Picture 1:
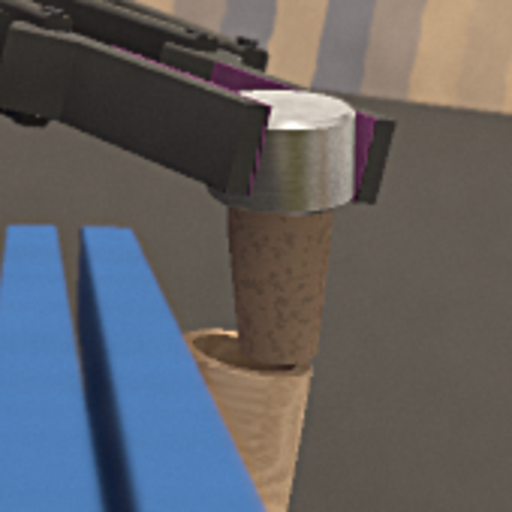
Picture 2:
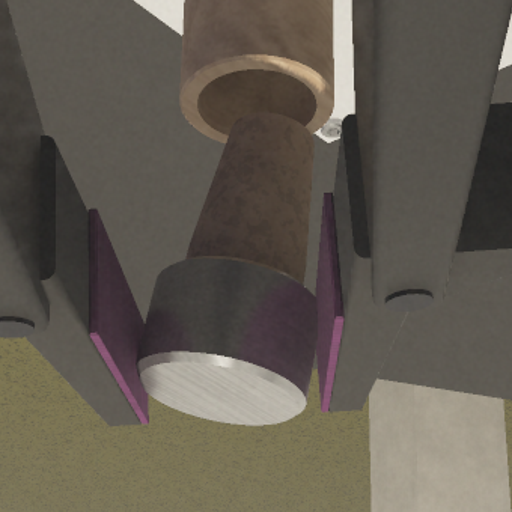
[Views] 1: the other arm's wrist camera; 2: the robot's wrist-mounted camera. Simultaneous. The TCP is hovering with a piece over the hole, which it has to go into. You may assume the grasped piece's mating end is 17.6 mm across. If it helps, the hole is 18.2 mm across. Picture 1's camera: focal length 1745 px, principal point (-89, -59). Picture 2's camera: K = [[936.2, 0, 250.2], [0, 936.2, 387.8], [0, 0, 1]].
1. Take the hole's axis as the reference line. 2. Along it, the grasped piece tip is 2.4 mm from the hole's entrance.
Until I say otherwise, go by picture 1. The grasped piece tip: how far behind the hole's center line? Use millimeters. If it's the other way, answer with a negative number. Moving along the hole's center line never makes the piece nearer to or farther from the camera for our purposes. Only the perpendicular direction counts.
-1.7
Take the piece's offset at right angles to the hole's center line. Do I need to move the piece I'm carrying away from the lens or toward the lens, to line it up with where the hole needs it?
I need to move it away from the lens.
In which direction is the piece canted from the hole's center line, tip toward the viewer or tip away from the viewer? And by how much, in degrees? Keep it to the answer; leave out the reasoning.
Away, 4.9°
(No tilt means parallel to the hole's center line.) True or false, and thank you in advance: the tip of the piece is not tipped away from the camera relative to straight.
False
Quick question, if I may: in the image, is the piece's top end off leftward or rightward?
It is off 8.8° leftward.
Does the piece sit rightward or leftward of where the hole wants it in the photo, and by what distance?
Rightward, 5.5 mm
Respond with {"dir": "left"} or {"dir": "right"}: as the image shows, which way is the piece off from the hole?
{"dir": "right"}
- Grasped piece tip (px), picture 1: (277, 349)
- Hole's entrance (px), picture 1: (244, 352)
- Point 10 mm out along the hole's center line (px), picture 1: (254, 298)
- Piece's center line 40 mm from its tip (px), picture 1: (280, 125)
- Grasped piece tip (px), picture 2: (272, 139)
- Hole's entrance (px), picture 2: (256, 106)
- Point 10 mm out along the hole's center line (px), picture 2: (255, 164)
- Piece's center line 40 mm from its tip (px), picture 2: (223, 373)
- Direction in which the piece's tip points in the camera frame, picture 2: [0.18, -0.92, 0.35]
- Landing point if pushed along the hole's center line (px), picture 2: (272, 126)
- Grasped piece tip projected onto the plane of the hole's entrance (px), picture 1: (275, 362)
